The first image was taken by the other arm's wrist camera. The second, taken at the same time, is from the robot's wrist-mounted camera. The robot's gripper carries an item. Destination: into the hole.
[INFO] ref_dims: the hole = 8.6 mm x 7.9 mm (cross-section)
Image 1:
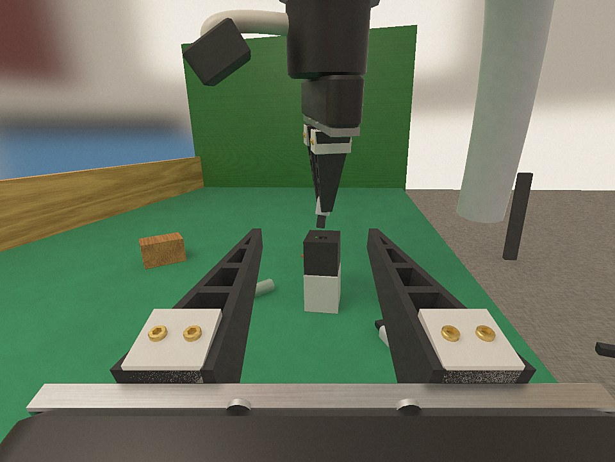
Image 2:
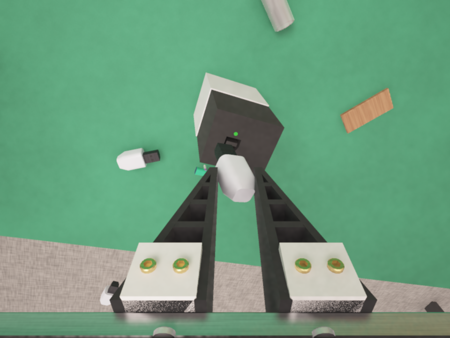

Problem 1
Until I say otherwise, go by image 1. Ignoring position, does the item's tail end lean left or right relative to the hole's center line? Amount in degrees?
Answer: 9° right

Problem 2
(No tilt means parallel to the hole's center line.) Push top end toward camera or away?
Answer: toward

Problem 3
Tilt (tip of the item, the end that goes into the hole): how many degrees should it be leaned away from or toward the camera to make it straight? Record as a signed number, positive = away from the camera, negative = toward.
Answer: 12°

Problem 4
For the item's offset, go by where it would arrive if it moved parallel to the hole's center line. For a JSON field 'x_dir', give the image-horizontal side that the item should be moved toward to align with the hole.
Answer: right

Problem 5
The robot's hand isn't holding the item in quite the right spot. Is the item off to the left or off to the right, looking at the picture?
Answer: It's off to the left.

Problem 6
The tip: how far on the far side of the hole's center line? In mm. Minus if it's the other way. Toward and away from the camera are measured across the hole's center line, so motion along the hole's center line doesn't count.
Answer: -7.6

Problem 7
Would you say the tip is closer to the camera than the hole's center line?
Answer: yes
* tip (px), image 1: [320, 227]
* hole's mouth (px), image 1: [323, 237]
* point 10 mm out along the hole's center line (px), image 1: [323, 227]
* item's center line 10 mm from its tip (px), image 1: [321, 217]
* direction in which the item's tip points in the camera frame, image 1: [-0.14, 0.99, 0.09]
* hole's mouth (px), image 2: [231, 144]
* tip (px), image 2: [221, 149]
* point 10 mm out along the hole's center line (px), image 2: [234, 153]
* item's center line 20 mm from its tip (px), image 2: [234, 175]
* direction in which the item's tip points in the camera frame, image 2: [-0.30, -0.66, 0.69]
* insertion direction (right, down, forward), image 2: [-0.14, -0.53, 0.84]
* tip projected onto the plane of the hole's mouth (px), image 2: [219, 138]
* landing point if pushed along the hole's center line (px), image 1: [320, 240]
